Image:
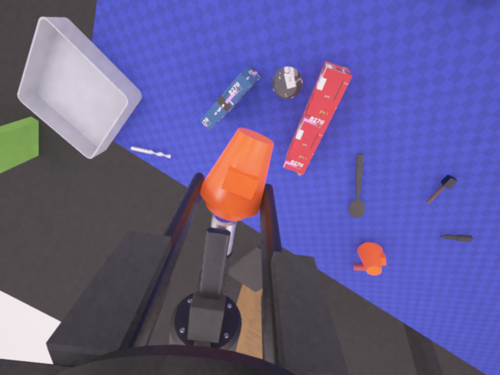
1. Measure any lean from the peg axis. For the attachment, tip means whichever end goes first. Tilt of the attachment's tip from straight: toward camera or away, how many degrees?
Toward, 4°
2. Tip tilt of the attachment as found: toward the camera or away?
As found, the tip is tilted 4° toward the camera.
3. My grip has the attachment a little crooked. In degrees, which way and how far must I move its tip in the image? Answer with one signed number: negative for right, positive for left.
-13°
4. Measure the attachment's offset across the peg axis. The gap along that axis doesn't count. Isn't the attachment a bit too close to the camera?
Yes
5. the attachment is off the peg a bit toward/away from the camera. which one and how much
toward, 19 mm
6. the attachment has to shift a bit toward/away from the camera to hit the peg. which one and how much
away, 19 mm
